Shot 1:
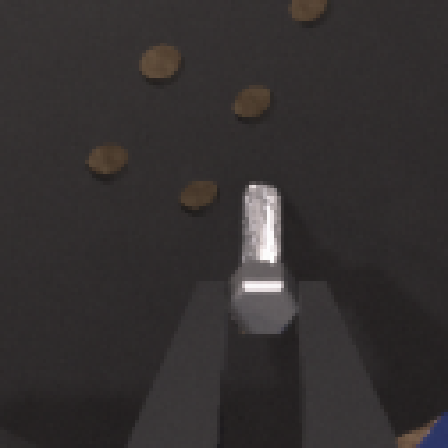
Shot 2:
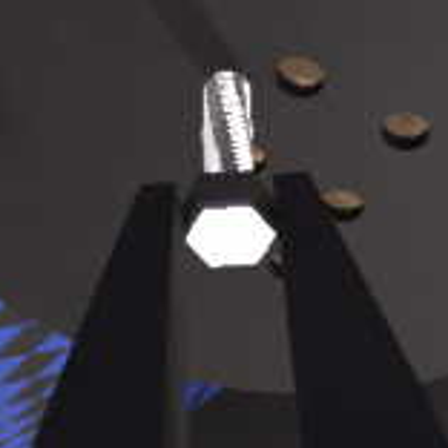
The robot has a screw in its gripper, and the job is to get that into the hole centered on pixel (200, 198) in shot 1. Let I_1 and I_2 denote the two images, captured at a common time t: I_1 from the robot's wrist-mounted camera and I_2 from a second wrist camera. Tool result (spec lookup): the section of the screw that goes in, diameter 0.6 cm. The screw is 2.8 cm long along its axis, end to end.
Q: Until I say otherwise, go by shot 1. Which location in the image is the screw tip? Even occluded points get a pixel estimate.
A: (261, 198)
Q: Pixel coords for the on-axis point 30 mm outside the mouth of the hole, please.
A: (243, 306)
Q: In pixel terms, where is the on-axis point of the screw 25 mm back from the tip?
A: (262, 296)
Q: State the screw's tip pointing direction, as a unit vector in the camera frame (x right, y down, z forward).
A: [0.00, -0.42, 0.91]
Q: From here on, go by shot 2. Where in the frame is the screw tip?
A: (226, 88)
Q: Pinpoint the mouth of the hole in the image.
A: (299, 78)
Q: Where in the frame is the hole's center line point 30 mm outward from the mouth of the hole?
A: (256, 245)
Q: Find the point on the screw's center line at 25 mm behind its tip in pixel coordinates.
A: (229, 215)
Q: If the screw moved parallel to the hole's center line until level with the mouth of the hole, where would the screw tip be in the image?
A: (230, 75)
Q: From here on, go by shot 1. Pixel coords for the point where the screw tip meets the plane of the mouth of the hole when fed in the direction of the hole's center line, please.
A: (257, 189)
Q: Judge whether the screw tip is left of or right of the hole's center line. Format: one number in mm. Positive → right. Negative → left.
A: +9
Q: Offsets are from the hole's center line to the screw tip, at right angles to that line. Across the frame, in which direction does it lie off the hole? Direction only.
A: right
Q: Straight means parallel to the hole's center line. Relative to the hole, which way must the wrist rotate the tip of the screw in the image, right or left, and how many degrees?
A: Left, 14 degrees
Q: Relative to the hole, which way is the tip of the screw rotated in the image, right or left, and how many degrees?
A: Right, 14 degrees
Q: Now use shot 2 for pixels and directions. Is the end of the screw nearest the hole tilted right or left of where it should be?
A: left
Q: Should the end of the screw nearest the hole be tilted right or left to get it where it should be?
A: right
